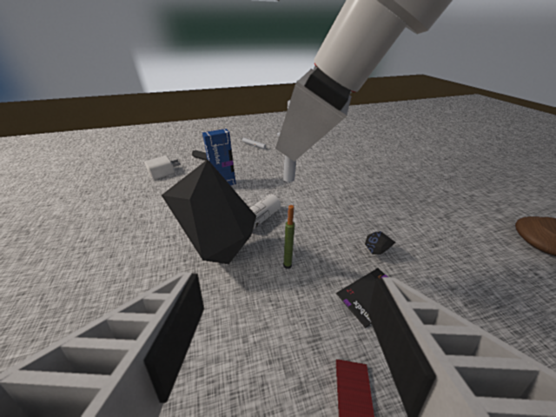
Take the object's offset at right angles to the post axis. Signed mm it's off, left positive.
3.3 mm
